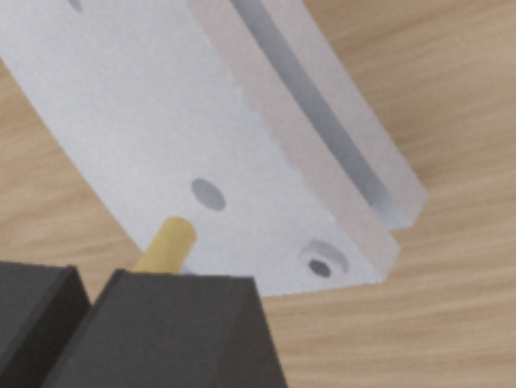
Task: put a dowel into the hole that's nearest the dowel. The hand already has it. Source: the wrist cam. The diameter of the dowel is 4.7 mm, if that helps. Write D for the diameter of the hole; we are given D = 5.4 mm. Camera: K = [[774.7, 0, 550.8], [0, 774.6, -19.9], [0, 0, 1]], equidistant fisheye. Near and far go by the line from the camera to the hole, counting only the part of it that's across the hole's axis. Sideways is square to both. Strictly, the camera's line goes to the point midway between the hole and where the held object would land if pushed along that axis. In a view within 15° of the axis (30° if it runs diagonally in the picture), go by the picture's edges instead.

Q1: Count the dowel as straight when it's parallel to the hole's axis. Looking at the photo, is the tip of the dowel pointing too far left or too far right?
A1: It's pointing too far left.

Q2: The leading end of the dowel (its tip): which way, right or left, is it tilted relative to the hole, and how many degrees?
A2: Left, 5°

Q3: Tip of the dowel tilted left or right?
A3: Left

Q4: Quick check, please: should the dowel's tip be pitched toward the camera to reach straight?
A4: Yes

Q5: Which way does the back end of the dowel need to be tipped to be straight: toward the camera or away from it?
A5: The back end needs to be tipped away from the camera.

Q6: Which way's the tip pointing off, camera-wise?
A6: Away from the camera.
